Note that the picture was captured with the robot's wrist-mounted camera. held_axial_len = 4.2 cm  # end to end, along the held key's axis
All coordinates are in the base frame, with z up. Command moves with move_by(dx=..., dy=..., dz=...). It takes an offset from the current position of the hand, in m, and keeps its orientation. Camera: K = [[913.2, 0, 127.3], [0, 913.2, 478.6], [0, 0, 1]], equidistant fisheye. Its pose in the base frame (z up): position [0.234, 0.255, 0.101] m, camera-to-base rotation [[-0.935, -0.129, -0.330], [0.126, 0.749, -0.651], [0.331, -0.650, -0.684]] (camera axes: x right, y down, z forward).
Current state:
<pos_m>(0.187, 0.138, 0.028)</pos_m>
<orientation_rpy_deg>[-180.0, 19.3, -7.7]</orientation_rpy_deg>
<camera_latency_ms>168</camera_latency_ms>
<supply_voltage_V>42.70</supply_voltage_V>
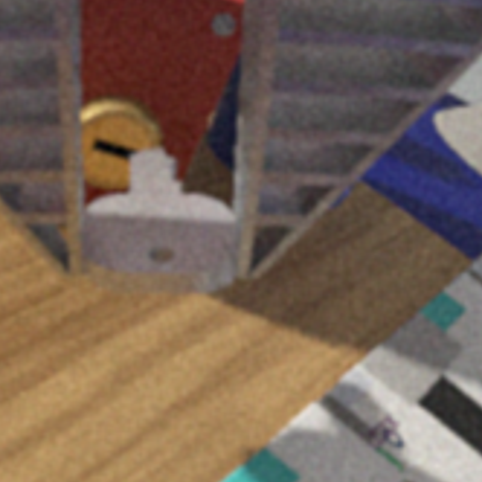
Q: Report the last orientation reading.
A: [-180.0, 19.3, -7.7]
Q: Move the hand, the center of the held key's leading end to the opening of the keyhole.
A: move_by(dx=0.002, dy=-0.018, dz=-0.009)
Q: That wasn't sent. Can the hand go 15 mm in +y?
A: move_by(dx=0.000, dy=0.015, dz=0.000)
